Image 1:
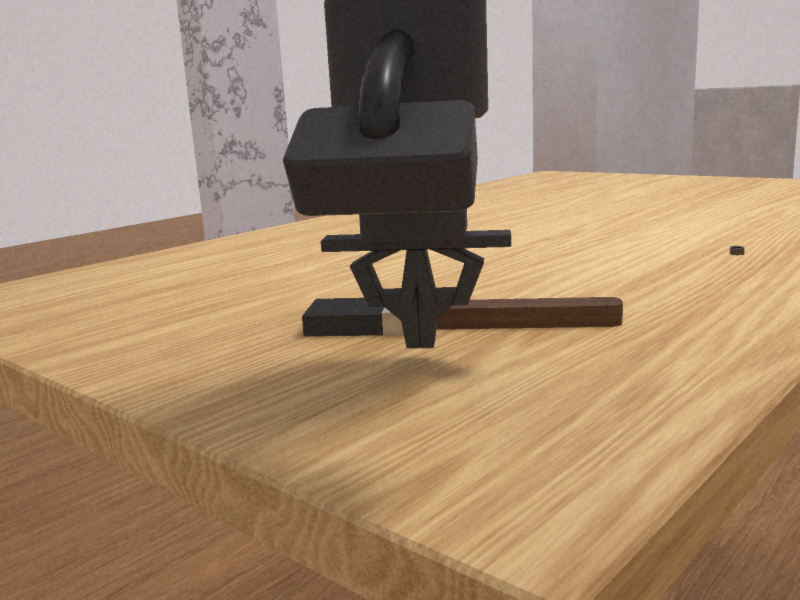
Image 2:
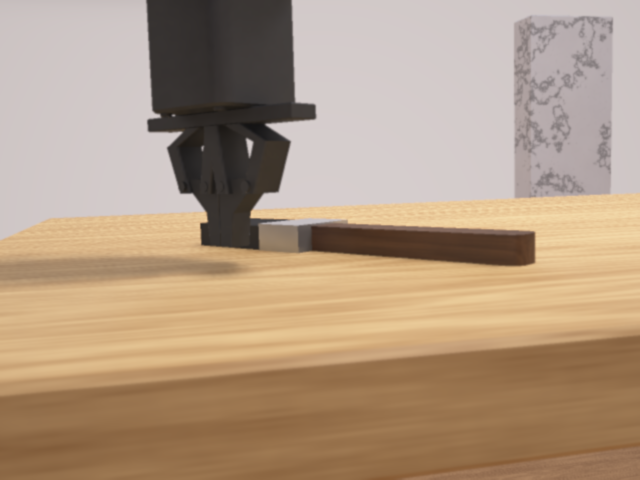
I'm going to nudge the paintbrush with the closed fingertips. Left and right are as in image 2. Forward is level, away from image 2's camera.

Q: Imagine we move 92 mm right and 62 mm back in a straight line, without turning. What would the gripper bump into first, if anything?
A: Nothing
